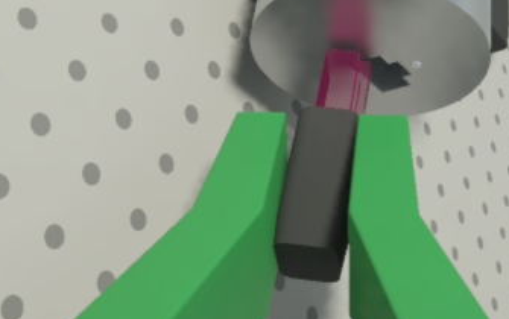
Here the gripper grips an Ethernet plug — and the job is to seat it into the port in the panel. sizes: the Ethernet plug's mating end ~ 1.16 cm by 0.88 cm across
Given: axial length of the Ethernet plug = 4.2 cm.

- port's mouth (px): [381, 74]
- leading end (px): [344, 65]
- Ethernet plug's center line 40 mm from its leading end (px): [309, 254]
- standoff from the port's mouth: 1.2 mm
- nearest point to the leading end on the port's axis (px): [380, 79]
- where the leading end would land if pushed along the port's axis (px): [345, 60]

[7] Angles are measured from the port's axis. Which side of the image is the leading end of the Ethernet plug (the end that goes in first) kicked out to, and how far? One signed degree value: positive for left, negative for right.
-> -3°

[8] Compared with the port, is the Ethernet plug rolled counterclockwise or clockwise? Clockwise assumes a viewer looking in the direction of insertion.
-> clockwise

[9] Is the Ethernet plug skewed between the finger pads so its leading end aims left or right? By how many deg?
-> right, 5 deg

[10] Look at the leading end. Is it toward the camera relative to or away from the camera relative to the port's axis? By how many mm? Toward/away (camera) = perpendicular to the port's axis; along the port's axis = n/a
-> toward, 3.8 mm

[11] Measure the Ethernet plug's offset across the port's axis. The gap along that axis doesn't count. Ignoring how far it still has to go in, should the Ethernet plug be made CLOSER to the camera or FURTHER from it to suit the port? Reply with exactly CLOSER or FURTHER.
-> FURTHER

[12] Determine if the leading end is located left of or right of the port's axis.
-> left

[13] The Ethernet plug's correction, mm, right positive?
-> 7.7 mm
